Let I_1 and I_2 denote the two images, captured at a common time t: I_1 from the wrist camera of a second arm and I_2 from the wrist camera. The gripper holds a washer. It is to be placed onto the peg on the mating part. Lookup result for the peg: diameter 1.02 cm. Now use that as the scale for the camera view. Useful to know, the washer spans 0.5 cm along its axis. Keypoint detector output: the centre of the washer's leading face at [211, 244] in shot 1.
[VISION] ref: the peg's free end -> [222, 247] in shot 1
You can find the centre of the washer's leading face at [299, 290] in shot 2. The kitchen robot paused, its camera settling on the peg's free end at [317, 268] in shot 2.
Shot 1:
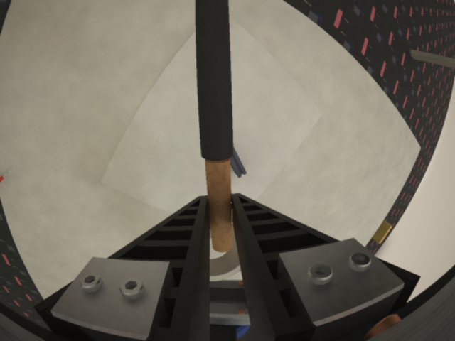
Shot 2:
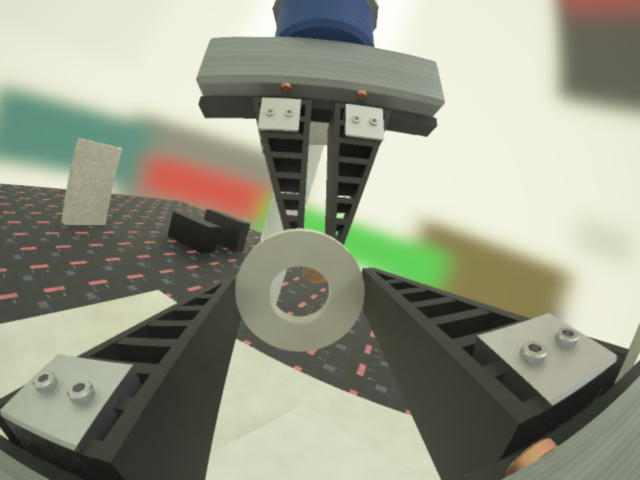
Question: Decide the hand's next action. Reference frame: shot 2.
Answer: Swing the washer's back end 10° up in the image, pivoting on its leading end. Move the washer 0.61 cm right and 0.65 cm up in the image. Then push it straight on.
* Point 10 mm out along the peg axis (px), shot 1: [223, 261]
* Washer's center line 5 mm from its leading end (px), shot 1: [212, 250]
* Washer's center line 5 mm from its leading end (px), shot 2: [299, 295]
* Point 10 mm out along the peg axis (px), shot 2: [320, 272]
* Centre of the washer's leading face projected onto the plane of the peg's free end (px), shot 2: [299, 288]
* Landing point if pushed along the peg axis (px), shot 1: [211, 239]
